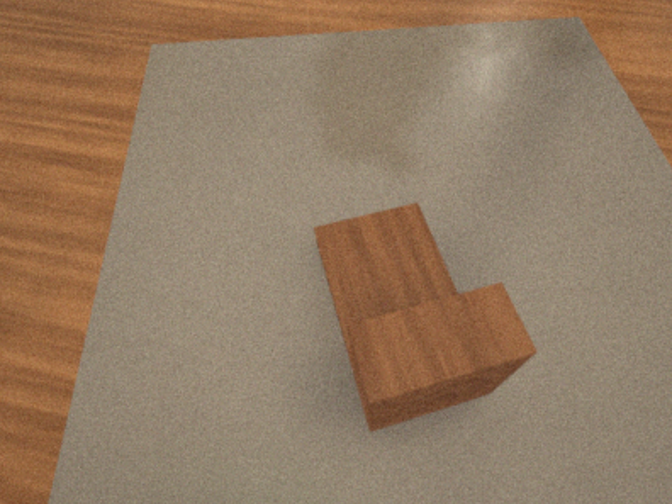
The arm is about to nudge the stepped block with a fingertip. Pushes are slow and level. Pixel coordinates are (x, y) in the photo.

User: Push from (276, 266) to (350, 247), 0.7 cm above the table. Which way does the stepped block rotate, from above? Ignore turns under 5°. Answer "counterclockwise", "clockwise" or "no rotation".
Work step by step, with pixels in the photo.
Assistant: In the photo, it goes mostly right.
The center of mass is at (409, 325). Projected to the push's height, it's at (406, 336).
The push's line passes above the center of mass.
Pushing right, above the center of mass, turns it clockwise.
Answer: clockwise
